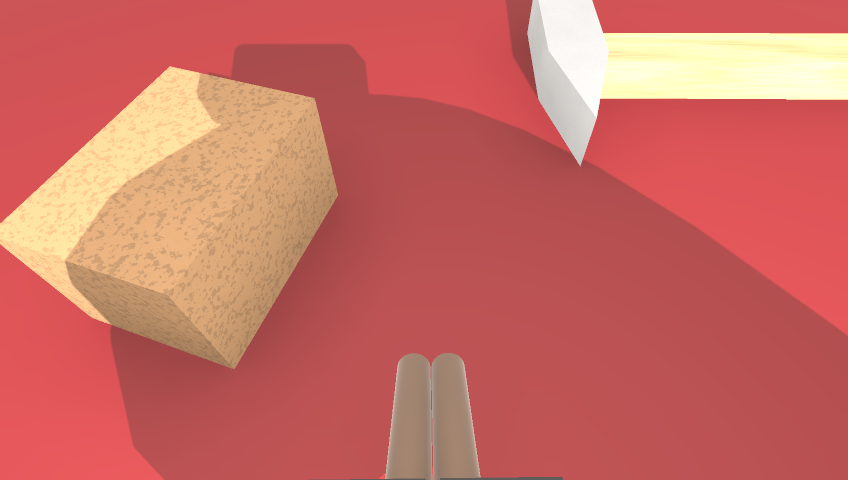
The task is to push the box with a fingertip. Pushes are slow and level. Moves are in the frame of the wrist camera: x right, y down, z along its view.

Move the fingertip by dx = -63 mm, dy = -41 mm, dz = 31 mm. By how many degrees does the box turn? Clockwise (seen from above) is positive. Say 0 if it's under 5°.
0

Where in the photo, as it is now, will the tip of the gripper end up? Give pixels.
(229, 219)
